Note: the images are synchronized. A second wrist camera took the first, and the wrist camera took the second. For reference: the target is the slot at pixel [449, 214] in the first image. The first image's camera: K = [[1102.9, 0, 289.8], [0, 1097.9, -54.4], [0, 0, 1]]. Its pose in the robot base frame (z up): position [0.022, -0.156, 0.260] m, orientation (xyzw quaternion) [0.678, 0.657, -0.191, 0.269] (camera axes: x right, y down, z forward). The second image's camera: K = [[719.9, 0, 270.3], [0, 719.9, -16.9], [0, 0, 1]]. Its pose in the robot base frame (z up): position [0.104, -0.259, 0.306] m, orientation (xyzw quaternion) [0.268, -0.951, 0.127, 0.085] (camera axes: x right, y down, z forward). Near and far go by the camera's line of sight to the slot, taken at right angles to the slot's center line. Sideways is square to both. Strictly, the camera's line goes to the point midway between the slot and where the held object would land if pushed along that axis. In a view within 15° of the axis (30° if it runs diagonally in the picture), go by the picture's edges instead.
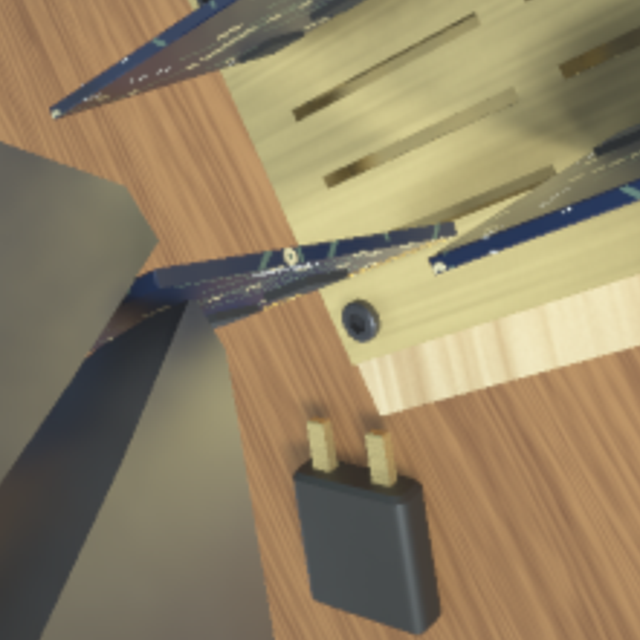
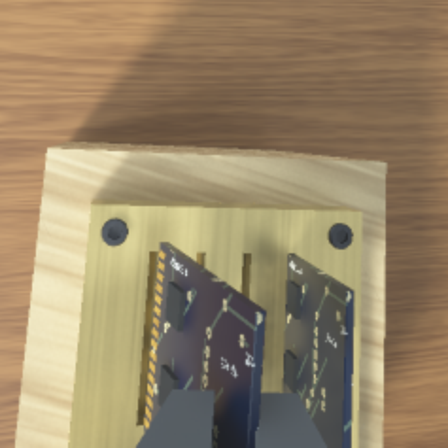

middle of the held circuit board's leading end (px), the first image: (345, 271)
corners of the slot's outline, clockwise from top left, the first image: (353, 245), (552, 163), (559, 178), (359, 258)
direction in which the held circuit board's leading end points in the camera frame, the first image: [0.65, 0.11, 0.76]
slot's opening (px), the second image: (147, 336)
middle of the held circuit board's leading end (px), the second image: (155, 334)
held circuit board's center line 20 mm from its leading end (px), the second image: (190, 373)
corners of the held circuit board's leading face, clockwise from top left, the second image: (159, 241), (167, 241), (151, 429), (143, 430)
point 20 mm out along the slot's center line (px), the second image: (154, 365)
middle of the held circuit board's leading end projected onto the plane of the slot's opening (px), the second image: (149, 312)
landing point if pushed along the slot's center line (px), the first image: (421, 226)

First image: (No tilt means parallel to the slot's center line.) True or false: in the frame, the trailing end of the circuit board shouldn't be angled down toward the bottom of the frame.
False

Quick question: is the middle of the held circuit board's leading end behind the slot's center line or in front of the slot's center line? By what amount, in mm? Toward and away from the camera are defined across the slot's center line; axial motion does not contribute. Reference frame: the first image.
4.8 mm behind

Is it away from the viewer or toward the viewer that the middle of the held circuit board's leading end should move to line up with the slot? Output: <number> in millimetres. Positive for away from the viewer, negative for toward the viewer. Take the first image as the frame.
-4.8

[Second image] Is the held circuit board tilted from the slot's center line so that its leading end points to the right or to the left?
left

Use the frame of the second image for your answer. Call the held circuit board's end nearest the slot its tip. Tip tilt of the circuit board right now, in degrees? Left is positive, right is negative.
+12°
